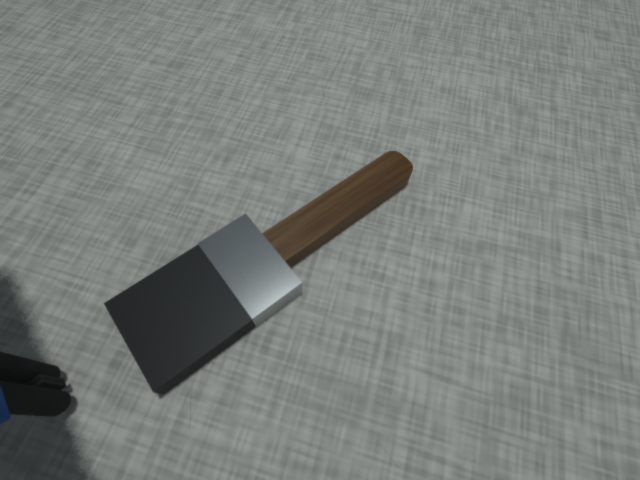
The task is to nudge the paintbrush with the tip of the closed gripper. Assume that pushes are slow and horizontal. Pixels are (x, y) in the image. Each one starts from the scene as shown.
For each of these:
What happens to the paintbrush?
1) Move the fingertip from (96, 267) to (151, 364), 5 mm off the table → It slides, and turns counterclockwise by about 25° (seen from above).
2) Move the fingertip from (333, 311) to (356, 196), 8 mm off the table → It slides, and turns counterclockwise by about 10° (seen from above).
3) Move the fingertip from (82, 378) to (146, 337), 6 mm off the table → It slides along with almost no turn.
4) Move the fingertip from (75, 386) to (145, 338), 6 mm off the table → It slides along with almost no turn.
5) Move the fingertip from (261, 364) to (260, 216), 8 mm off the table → It slides, and turns clockwise by about 15° (seen from above).
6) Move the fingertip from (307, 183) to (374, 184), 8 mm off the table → It slides, and turns clockwise by about 10° (seen from above).
